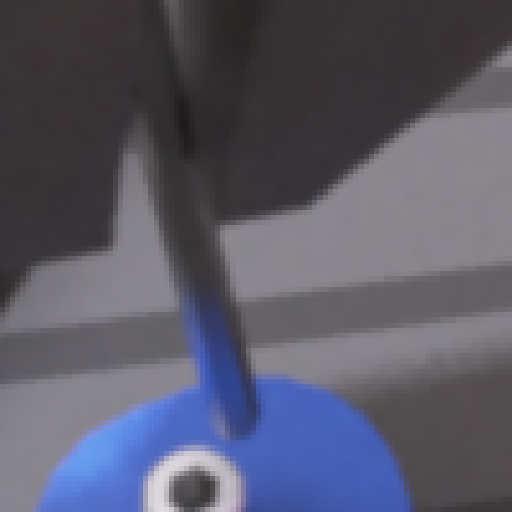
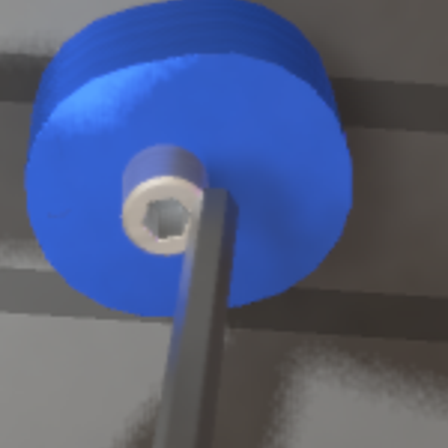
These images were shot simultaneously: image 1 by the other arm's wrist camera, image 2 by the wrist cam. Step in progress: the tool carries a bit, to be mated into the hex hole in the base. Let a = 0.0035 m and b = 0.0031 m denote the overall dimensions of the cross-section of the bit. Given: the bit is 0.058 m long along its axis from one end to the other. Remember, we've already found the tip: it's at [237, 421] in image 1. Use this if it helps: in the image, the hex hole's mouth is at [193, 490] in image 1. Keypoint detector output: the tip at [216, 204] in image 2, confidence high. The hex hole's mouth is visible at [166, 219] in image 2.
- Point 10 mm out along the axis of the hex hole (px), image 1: [191, 408]
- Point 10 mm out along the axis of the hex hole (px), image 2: [170, 297]
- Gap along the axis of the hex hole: 0.0026 m
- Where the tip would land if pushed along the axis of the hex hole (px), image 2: [214, 186]
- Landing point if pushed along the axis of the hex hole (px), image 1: [237, 442]
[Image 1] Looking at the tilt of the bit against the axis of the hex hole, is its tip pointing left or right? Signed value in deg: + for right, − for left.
7.4
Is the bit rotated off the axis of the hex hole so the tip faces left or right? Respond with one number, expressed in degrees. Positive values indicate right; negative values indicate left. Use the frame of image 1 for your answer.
7.4
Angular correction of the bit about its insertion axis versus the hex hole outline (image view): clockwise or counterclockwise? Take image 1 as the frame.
counterclockwise
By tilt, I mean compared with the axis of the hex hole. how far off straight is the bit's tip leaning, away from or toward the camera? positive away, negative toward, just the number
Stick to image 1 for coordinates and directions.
+2.8°
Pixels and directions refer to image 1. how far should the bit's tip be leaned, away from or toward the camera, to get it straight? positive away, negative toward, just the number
-2.8°
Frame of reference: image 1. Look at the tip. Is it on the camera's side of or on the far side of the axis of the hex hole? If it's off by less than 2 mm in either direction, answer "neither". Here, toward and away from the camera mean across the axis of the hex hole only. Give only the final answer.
Far side
